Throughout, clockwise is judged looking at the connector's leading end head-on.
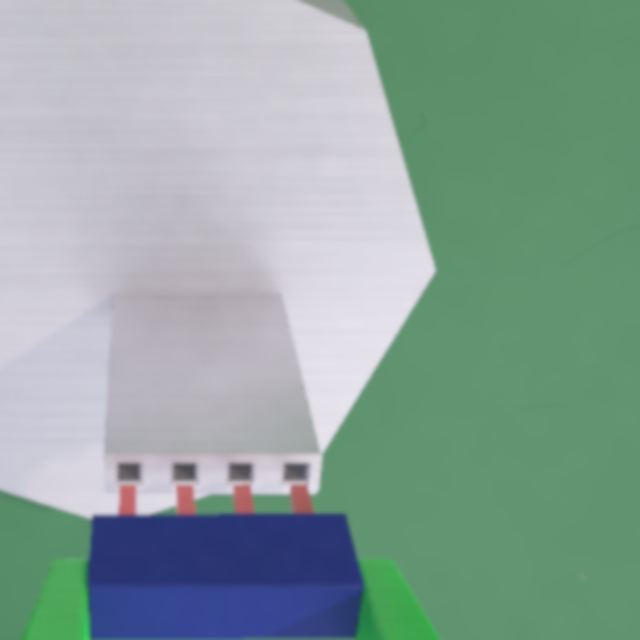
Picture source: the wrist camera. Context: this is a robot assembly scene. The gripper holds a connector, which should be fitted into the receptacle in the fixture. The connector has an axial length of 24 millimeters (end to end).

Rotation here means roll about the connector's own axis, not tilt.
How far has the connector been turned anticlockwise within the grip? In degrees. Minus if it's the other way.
0
